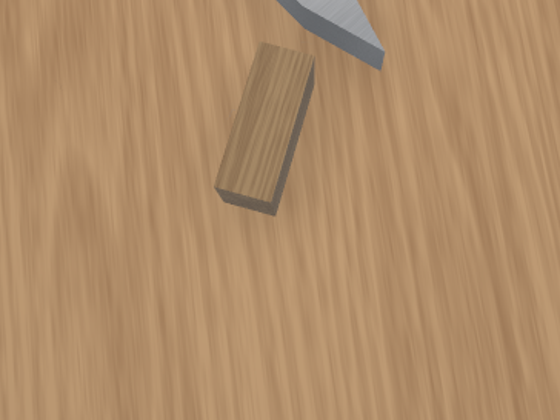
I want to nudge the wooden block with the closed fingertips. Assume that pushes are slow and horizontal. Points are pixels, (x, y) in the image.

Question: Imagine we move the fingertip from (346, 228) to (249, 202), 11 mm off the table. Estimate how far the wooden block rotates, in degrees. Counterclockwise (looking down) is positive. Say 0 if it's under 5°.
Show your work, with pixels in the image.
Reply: In the image, it goes mostly left.
The center of mass is at (267, 131). Projected to the push's height, it's at (268, 136).
The push's line passes below the center of mass.
Pushing left, below the center of mass, turns it clockwise.
Answer: -24
